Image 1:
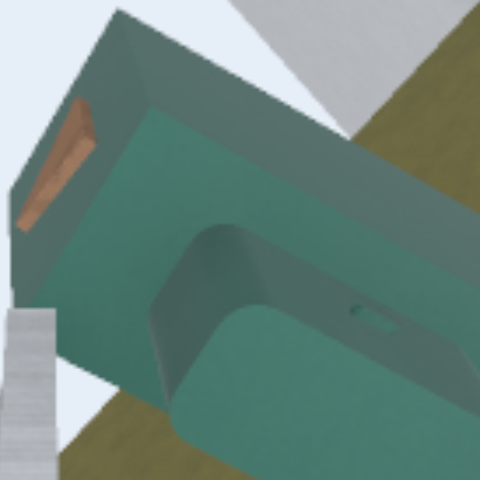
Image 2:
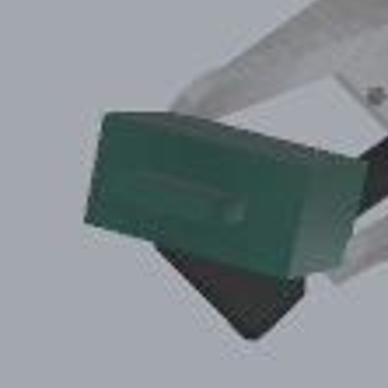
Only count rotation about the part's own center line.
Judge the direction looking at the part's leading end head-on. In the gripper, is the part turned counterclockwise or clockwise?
counterclockwise

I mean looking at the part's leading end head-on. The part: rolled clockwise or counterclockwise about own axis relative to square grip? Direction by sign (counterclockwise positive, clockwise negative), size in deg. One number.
30

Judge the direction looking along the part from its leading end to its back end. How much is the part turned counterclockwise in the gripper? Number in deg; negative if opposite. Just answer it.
30

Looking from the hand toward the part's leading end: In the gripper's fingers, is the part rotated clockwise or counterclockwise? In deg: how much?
30° clockwise
